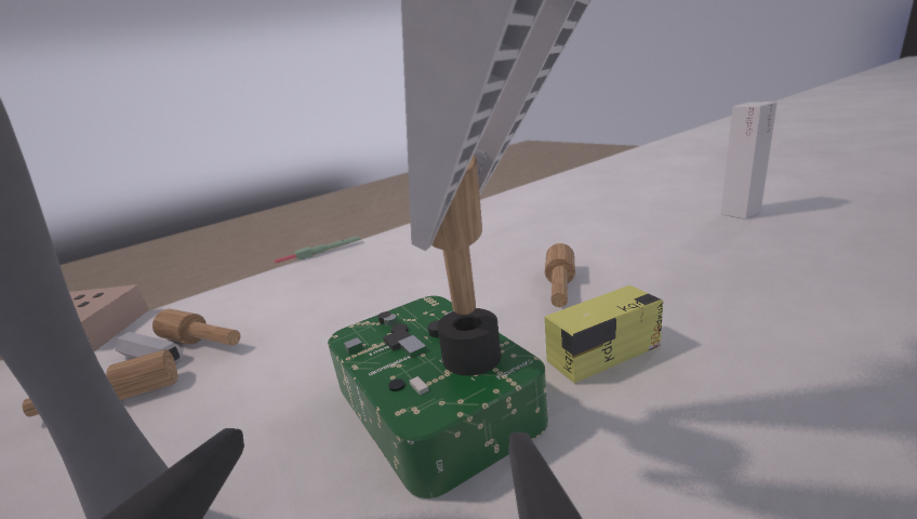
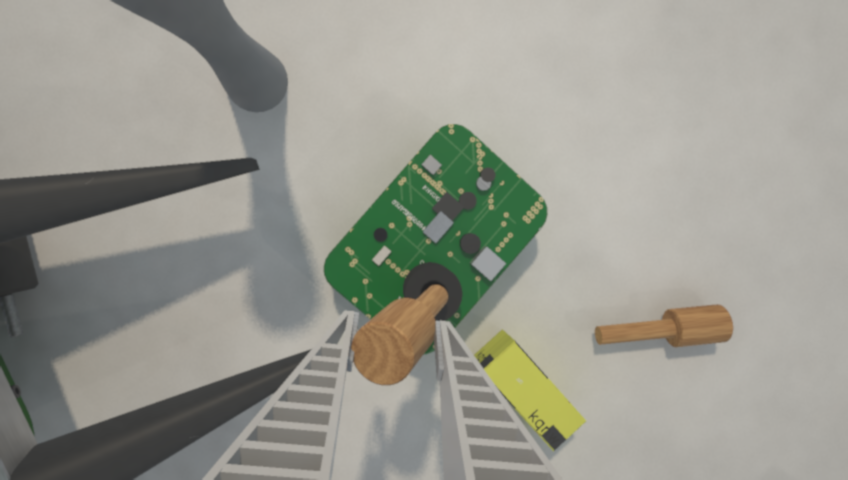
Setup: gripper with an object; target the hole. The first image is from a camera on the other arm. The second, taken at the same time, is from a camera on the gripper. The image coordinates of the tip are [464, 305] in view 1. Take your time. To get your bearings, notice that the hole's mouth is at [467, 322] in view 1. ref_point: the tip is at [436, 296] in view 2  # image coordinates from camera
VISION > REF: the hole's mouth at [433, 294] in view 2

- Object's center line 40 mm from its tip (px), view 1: [450, 208]
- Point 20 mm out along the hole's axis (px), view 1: [459, 267]
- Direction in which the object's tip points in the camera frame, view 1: [0.11, 0.69, 0.71]
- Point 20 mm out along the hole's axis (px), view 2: [440, 304]
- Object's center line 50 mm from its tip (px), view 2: [387, 348]
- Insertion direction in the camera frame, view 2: [-0.09, -0.05, 0.99]
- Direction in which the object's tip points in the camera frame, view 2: [0.27, -0.16, 0.95]
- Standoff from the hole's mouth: 6.3 mm
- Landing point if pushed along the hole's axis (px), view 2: [434, 293]
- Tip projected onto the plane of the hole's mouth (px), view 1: [466, 322]
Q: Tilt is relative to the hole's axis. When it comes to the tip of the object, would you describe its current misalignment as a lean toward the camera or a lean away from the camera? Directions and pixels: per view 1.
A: Away
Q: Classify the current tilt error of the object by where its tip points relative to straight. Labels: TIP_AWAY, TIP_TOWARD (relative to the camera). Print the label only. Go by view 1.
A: TIP_AWAY
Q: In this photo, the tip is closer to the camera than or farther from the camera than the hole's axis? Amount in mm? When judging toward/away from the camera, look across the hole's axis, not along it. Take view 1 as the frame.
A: Farther, 0.4 mm
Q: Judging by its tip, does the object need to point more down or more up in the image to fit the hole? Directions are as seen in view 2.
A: down
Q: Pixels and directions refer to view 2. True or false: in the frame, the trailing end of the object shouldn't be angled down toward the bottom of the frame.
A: True
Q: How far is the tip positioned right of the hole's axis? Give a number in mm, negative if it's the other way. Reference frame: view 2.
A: +0.3
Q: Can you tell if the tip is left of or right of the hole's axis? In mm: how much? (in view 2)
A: Right, 0.3 mm
